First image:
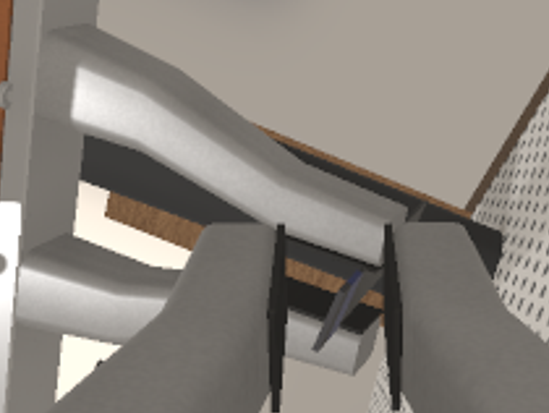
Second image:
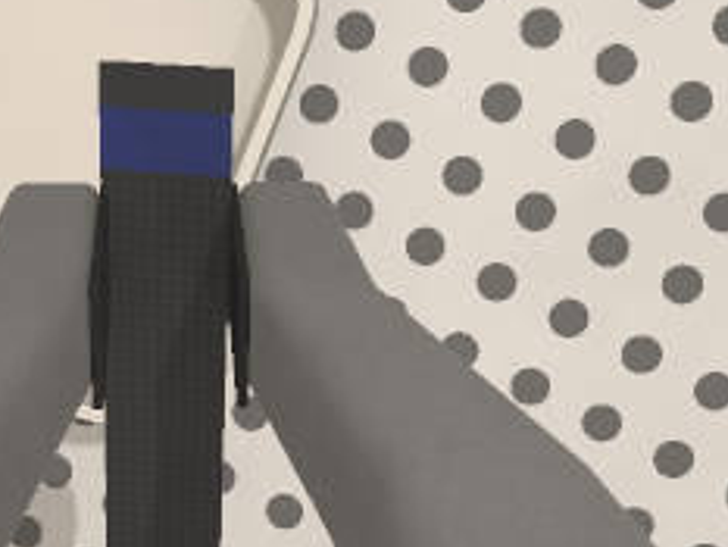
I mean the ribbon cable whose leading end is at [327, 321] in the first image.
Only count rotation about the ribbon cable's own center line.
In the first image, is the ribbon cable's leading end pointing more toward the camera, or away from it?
toward

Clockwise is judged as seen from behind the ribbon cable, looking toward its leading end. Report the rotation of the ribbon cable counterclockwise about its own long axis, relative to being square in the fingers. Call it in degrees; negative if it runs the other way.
11

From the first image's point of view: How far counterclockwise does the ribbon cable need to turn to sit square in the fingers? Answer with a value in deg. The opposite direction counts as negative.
11
